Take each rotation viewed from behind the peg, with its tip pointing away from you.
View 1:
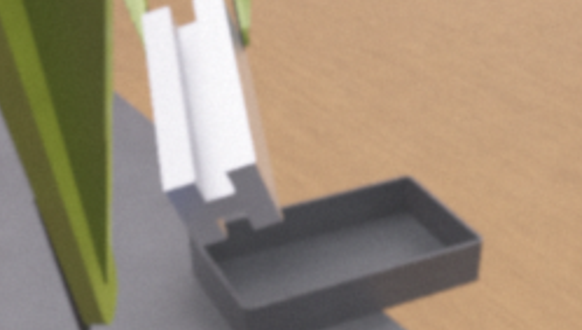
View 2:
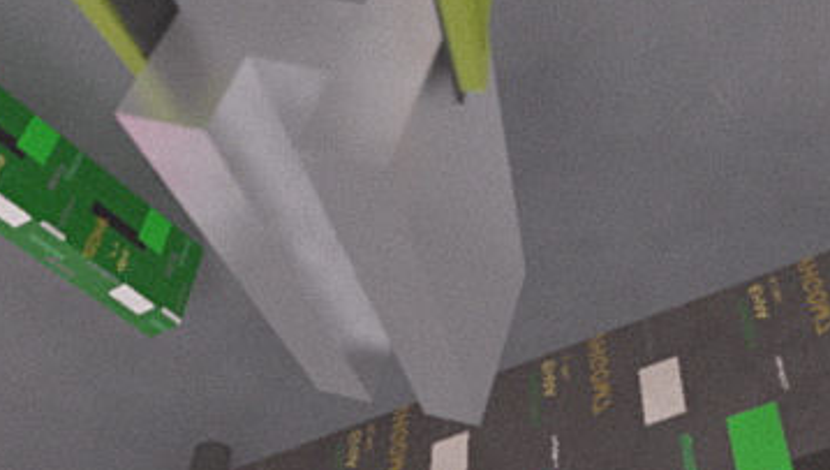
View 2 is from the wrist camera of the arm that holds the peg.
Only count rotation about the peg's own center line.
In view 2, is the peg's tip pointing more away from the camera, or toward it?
Away

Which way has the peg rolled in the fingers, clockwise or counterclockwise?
Clockwise

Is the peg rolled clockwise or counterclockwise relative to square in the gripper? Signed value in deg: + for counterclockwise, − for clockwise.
-12
